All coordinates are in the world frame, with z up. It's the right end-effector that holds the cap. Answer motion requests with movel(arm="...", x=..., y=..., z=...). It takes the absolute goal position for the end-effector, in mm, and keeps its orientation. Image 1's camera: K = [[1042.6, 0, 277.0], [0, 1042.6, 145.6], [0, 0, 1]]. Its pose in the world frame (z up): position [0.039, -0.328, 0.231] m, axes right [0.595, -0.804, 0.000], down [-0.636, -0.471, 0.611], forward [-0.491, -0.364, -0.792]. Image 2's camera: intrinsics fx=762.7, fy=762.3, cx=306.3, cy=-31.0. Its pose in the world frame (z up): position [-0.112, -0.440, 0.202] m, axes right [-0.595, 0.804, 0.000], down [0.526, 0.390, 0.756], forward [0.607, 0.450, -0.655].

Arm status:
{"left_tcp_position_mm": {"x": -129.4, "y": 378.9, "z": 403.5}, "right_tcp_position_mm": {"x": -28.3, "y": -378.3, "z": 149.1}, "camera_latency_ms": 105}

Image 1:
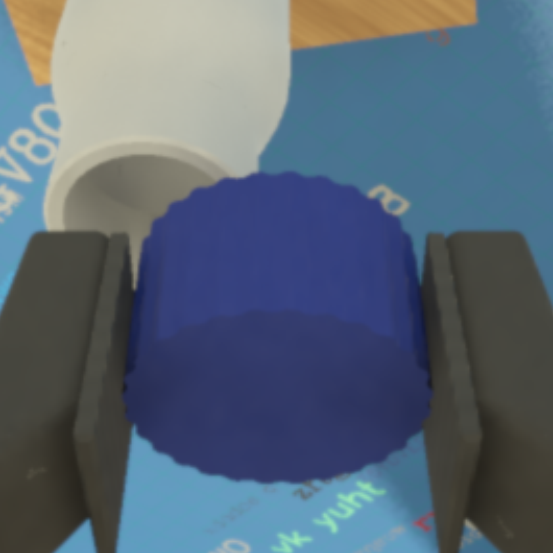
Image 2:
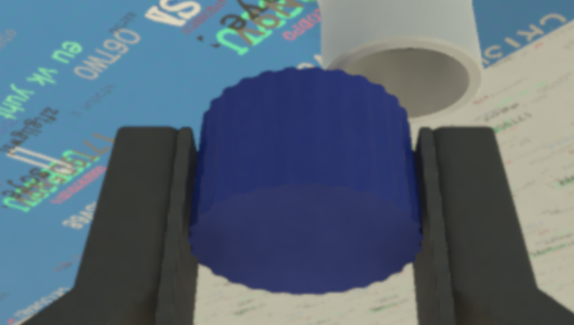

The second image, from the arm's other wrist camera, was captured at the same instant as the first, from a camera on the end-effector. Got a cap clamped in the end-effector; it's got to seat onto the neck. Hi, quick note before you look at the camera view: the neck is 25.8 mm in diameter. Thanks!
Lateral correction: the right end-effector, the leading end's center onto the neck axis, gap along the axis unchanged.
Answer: movel(arm="right", x=-37.6, y=-365.9, z=149.1)
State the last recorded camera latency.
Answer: 105 ms
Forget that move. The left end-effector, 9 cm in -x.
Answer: movel(arm="left", x=-219.4, y=378.9, z=403.5)
